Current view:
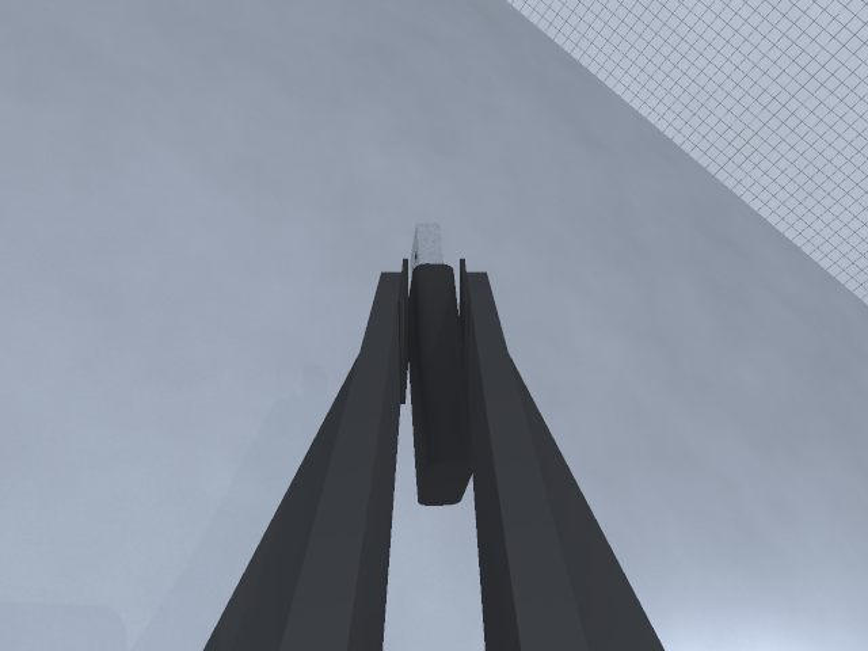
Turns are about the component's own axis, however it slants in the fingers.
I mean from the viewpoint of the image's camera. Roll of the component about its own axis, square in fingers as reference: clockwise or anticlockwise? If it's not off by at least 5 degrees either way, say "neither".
clockwise

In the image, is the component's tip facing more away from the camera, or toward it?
away

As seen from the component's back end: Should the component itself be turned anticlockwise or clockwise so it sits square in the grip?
anticlockwise

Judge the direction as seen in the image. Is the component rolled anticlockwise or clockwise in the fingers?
clockwise
